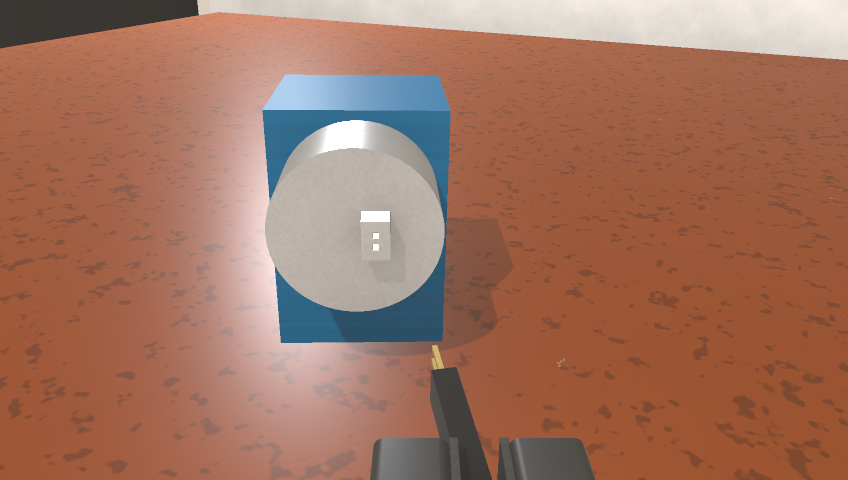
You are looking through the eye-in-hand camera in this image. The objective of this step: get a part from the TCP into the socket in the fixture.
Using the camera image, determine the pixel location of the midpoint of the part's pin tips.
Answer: [434, 353]

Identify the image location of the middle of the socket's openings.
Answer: [375, 241]

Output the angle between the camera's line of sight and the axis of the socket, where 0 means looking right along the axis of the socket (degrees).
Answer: 24.8°

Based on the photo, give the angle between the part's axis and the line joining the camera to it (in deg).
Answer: 45.9°

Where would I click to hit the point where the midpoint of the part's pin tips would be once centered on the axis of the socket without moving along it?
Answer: [371, 355]

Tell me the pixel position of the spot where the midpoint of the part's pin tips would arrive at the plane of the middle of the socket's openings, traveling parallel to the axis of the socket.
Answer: [421, 240]

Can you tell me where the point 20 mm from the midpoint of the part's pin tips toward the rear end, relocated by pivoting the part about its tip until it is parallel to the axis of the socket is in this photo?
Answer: [444, 446]

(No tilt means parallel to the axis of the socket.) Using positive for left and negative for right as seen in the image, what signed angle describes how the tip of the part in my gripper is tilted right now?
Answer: 8.0°

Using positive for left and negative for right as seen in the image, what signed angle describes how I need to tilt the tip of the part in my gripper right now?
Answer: -8.0°

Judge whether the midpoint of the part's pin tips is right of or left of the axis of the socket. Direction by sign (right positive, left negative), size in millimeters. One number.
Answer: 9.1

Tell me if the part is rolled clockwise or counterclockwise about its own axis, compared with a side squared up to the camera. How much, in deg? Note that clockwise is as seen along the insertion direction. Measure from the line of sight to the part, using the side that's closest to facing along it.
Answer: clockwise, 13.5°

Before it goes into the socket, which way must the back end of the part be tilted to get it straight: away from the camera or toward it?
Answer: The back end must be tilted 10.8° toward the camera.

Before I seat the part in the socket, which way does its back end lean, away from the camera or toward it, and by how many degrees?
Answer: Away from the camera, by 10.8 degrees.

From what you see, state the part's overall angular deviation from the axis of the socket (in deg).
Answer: 13.5°
